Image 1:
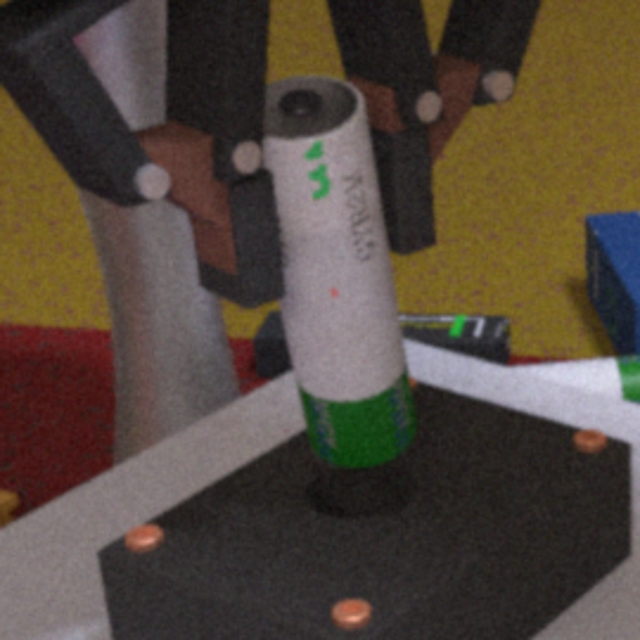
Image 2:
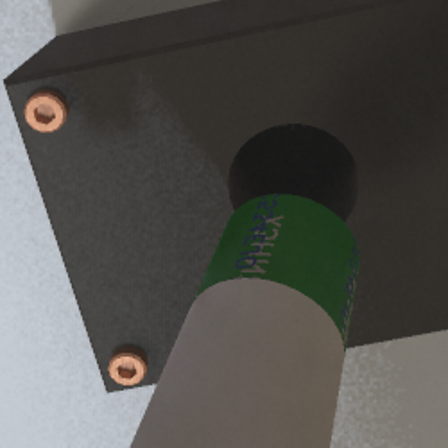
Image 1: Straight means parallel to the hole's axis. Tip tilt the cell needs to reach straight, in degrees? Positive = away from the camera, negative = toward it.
-15°
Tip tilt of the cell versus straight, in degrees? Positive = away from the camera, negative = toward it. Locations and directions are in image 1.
+15°
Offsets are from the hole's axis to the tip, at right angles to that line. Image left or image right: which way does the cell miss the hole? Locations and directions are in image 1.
Image right
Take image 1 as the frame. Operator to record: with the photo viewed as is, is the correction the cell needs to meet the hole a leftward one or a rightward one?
Leftward
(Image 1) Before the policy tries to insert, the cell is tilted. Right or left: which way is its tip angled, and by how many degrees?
Right, 4 degrees
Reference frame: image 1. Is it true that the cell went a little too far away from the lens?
No
